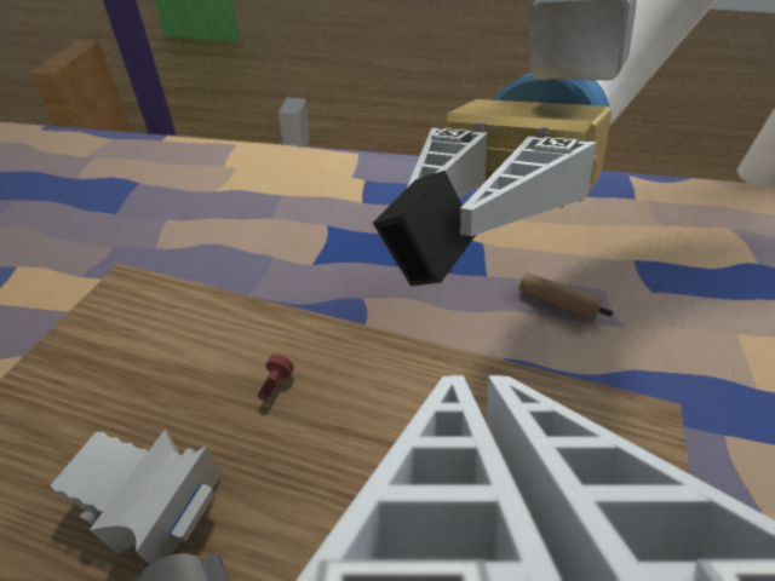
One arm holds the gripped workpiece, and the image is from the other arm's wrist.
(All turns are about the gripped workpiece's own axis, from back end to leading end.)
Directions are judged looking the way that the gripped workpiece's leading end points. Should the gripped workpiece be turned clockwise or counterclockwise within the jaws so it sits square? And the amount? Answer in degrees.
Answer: 24° counterclockwise
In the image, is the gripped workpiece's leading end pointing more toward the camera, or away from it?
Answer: toward
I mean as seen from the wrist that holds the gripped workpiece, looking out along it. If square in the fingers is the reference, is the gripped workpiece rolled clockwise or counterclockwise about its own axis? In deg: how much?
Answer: 24° clockwise
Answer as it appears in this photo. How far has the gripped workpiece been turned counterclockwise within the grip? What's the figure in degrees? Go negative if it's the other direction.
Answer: +24
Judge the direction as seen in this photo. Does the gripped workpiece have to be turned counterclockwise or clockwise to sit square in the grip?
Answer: clockwise
